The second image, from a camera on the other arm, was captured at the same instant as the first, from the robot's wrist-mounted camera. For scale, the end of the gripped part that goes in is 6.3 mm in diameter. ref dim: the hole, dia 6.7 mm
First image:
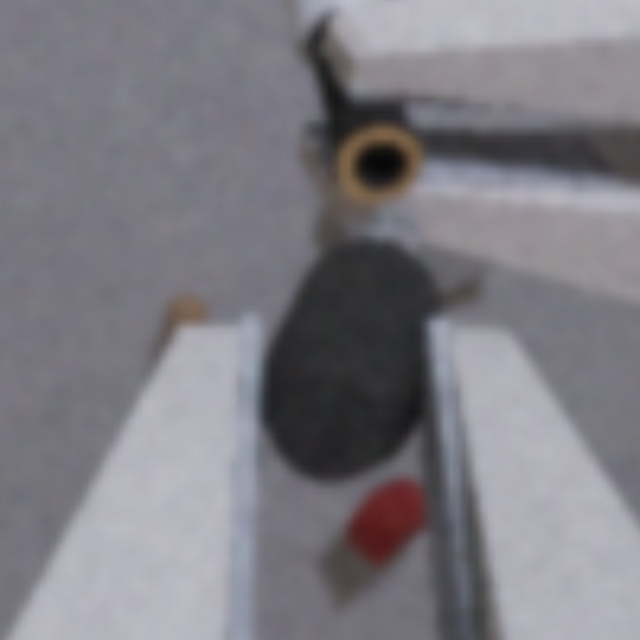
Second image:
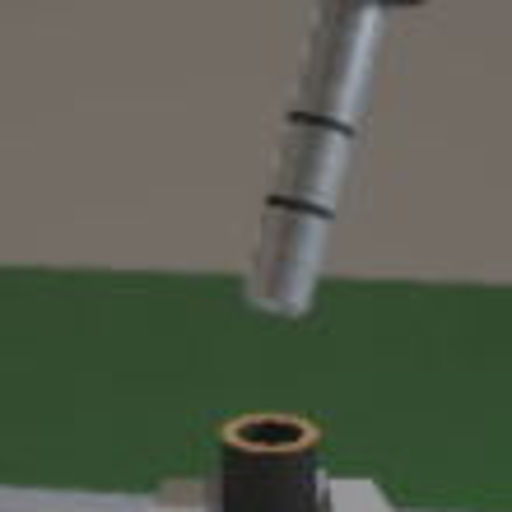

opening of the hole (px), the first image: (380, 165)
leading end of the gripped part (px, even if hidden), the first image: (396, 225)
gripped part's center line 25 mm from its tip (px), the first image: (374, 292)
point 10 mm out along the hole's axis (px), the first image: (393, 213)
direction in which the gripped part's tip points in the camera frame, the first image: [0.14, -0.36, 0.92]
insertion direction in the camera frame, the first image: [-0.10, -0.62, 0.78]
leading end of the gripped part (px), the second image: (272, 311)
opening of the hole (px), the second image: (269, 432)
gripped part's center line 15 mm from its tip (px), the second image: (313, 149)
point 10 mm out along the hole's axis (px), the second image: (272, 334)
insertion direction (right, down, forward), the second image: [0.00, 0.89, 0.46]
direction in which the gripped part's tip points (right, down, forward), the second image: [-0.25, 0.96, 0.16]
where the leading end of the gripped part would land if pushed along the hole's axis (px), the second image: (269, 433)
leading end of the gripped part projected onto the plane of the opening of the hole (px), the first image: (380, 166)
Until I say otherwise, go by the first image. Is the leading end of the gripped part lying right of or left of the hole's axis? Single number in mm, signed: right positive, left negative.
0
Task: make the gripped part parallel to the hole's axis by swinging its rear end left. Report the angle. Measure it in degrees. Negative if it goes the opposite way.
-9
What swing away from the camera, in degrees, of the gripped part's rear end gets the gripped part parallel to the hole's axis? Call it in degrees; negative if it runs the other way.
21
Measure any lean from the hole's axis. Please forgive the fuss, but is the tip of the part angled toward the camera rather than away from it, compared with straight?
No
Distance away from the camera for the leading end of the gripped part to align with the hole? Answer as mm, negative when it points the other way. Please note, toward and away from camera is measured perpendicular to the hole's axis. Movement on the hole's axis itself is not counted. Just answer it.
0
